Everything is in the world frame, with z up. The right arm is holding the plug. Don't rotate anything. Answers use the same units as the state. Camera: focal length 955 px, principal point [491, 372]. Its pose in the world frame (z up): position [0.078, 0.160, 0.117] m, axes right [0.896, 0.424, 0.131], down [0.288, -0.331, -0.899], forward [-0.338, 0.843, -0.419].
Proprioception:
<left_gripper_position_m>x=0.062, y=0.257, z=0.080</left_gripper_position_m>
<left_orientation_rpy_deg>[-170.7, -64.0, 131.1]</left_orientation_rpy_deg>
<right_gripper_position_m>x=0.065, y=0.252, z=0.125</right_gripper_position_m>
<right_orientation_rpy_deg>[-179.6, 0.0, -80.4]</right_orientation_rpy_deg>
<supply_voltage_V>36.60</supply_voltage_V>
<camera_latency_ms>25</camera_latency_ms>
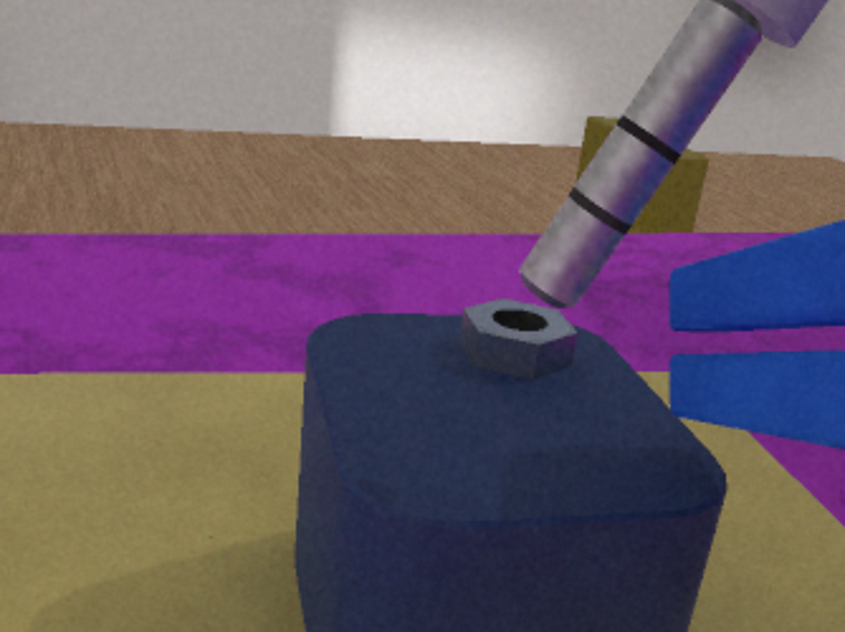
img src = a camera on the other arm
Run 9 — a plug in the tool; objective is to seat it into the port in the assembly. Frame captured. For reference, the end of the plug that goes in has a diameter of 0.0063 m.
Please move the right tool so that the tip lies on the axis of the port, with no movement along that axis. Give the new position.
x=0.055, y=0.275, z=0.125
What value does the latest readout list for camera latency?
25 ms
